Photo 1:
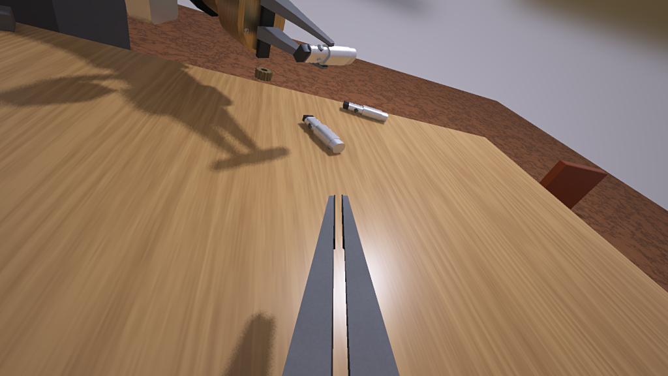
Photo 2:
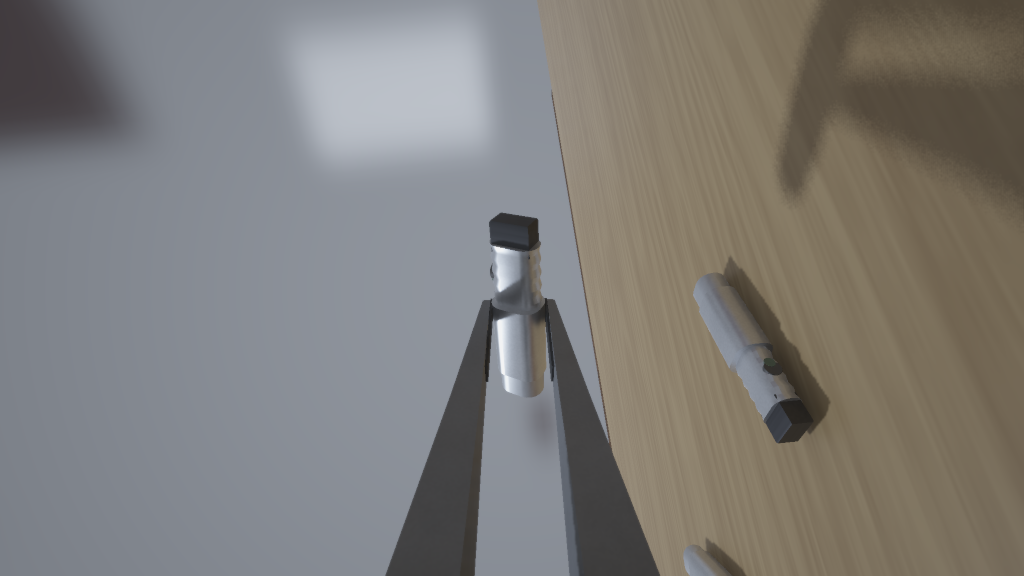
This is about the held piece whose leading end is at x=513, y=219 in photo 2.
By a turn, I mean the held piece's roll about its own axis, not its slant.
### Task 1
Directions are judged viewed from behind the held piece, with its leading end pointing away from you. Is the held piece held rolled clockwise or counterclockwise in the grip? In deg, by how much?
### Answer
Counterclockwise, 28°
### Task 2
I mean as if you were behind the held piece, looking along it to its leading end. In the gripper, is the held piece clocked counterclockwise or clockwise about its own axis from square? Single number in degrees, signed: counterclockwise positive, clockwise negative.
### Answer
28
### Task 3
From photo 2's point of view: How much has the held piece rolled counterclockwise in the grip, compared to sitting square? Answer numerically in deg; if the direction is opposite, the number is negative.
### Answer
-28
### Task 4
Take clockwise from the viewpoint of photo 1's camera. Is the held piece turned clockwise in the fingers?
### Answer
Yes
